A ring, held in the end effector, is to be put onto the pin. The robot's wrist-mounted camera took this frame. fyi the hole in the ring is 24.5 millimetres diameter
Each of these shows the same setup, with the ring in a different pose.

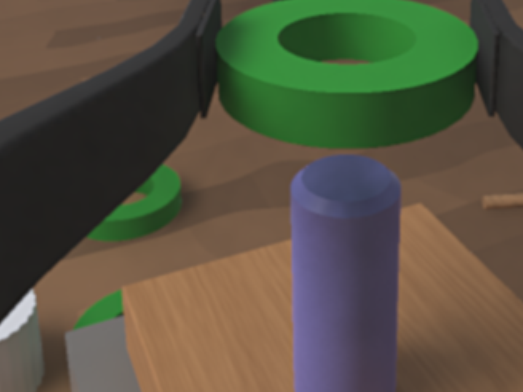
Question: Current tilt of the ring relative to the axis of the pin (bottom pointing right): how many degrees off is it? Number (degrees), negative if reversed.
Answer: 0
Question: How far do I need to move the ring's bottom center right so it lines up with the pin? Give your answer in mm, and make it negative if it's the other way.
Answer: 0.0
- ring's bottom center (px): (346, 86)

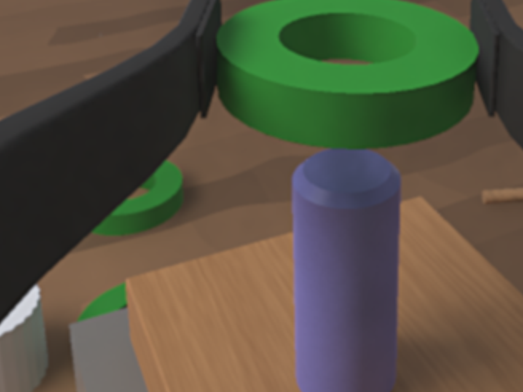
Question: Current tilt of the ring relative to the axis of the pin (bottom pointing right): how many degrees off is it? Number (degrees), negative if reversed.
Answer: -2
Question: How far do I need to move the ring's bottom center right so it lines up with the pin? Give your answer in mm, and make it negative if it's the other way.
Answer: 0.3
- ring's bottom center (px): (345, 86)

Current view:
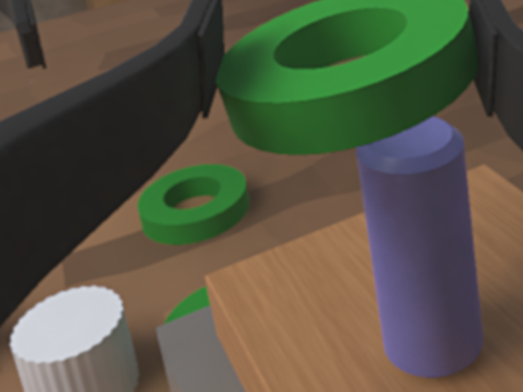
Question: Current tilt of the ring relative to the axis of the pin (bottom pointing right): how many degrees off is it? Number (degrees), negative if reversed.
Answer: 8
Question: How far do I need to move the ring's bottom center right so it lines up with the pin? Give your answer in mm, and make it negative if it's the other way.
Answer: 8.7
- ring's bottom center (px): (354, 85)

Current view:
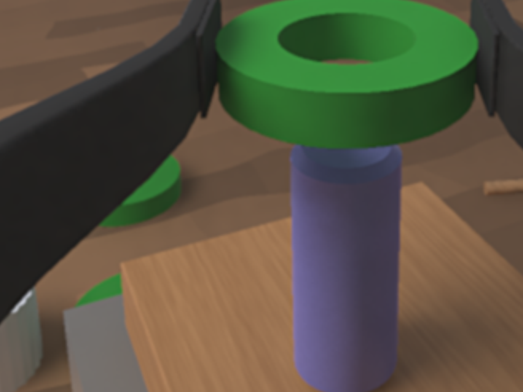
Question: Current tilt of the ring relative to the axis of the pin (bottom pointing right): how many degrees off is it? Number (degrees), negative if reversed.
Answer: 0
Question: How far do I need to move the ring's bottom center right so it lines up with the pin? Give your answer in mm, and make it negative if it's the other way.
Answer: 0.0
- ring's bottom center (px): (346, 86)

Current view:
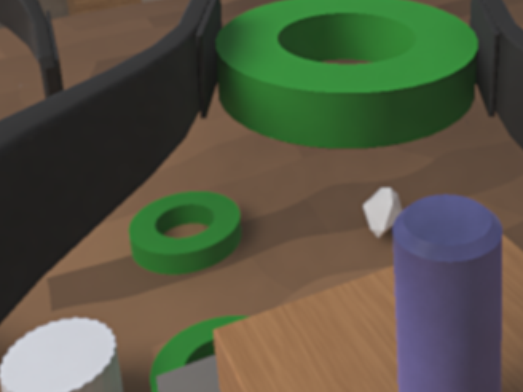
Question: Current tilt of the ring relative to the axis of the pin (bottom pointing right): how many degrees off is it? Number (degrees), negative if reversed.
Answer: -3
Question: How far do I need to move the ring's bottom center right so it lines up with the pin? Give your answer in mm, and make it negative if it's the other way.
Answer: 17.6
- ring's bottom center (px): (346, 86)

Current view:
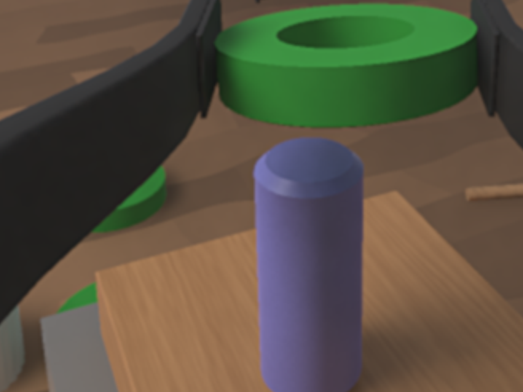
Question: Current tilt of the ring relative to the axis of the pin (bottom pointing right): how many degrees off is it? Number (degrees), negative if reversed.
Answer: 3
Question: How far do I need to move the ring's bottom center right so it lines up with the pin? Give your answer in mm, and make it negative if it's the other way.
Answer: -7.2
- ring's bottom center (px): (348, 84)

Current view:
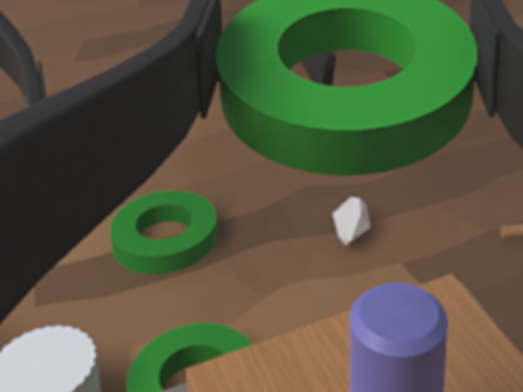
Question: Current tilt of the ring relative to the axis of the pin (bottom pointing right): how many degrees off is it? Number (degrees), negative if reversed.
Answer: 0
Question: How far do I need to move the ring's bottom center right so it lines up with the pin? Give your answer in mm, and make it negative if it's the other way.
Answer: 10.8
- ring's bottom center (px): (346, 88)

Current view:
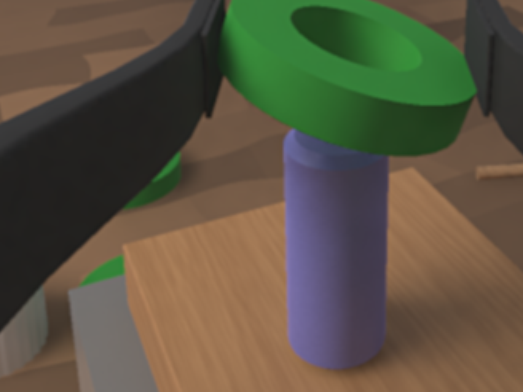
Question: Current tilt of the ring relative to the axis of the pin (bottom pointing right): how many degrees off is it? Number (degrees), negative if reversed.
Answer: -18
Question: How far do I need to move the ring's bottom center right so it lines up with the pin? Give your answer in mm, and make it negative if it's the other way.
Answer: -0.4
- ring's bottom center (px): (339, 84)
